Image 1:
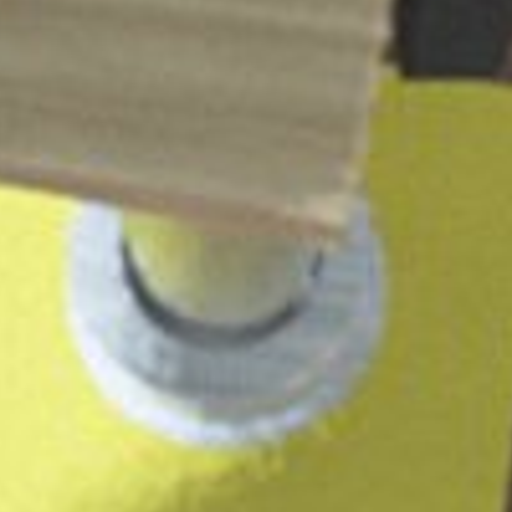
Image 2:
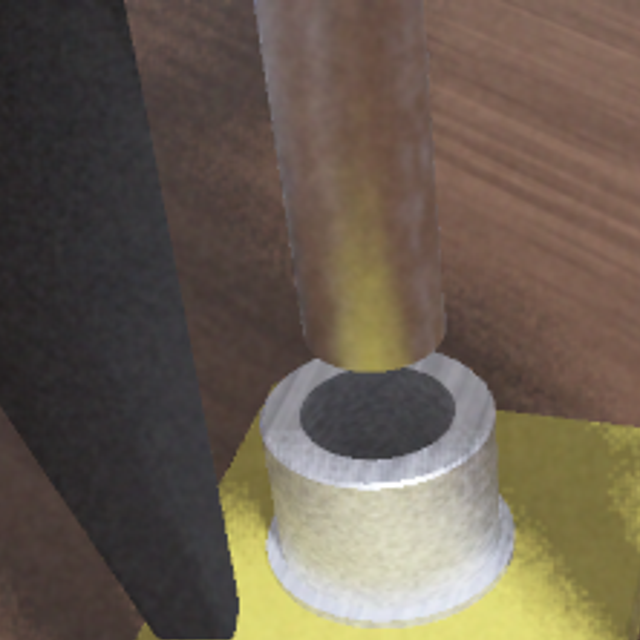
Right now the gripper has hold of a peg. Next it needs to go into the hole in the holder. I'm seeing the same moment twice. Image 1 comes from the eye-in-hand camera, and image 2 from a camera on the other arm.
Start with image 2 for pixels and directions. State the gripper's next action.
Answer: It's lined up and straight, so guide it straight in.
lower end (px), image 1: (226, 231)
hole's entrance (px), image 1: (220, 249)
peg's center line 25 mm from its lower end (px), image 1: (214, 169)
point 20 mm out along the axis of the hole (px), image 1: (213, 206)
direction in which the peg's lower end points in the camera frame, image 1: [0.05, 0.23, 0.97]
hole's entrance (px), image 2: (377, 411)
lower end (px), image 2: (374, 330)
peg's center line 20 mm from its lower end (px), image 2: (358, 178)
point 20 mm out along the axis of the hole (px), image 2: (362, 272)
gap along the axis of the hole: 12 mm
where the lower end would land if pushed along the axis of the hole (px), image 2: (383, 407)
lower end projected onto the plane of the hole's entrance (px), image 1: (229, 255)

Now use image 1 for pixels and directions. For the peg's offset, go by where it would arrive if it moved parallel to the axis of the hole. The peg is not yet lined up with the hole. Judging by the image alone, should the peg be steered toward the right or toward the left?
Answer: Toward the left
